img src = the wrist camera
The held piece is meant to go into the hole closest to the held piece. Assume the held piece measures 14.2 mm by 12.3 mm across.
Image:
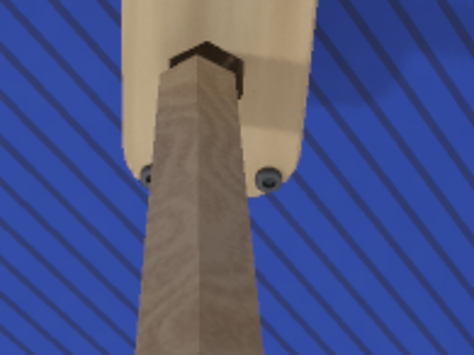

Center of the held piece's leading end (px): (197, 92)
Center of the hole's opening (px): (205, 78)
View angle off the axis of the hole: 31.5°
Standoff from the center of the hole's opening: 2.6 mm
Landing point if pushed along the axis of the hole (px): (197, 83)
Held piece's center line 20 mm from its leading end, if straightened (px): (196, 170)
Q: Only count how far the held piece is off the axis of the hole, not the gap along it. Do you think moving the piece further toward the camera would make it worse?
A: No
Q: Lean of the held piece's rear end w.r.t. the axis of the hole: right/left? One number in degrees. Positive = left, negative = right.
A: -0.7
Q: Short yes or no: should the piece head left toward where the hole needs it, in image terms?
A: No
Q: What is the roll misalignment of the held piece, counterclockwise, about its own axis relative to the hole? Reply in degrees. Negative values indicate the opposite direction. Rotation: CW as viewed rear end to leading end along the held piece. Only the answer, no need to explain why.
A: +1.9
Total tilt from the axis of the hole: 0.7°
